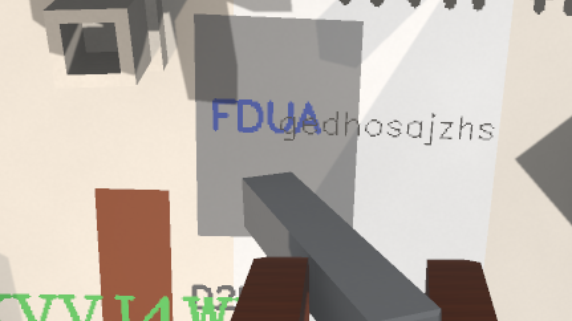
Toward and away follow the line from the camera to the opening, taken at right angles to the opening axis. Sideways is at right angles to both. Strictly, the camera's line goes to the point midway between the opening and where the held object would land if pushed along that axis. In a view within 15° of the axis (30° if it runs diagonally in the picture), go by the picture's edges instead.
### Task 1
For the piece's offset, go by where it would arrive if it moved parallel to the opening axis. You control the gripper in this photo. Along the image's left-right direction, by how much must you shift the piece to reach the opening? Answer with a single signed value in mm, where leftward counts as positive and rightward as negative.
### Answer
+36 mm
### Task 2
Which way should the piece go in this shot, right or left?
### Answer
It should go left.
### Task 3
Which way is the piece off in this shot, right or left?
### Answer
It's off to the right.
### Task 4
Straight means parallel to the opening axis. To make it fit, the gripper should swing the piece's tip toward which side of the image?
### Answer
Right
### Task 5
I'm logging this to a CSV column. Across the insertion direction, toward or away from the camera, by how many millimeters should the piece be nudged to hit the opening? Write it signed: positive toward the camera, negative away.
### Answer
9
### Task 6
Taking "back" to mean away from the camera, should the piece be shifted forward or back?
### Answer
forward
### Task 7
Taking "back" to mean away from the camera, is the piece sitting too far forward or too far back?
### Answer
too far back
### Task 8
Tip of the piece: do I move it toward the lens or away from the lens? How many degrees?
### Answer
Toward the lens, 16.0°
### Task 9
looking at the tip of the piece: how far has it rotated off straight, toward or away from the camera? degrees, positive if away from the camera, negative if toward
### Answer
+16.0°
